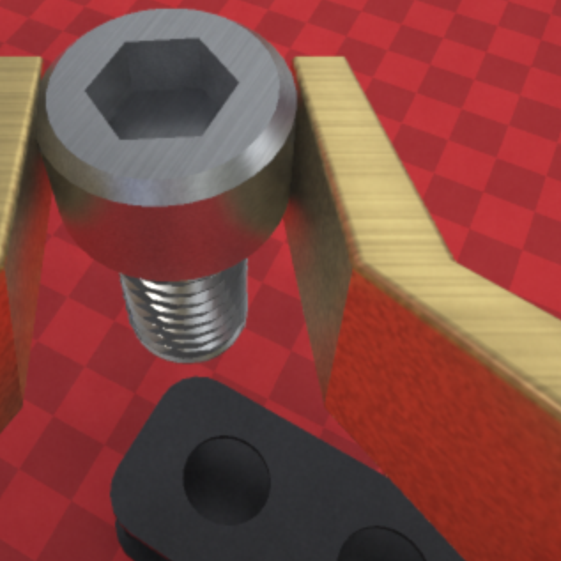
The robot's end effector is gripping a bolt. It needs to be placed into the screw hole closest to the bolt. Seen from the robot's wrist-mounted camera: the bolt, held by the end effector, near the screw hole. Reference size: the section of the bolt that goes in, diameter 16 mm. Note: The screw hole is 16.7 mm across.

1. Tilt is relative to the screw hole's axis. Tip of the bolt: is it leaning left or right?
Right.
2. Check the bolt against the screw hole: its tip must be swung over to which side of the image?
Left
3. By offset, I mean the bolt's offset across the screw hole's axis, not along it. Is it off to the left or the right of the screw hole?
left
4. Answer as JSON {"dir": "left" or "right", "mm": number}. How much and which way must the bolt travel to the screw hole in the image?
{"dir": "right", "mm": 8.8}
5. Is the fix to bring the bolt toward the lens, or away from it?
Toward the lens, 0.8 mm.
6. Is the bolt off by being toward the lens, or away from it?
Away from the lens, 0.8 mm.
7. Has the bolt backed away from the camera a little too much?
Yes
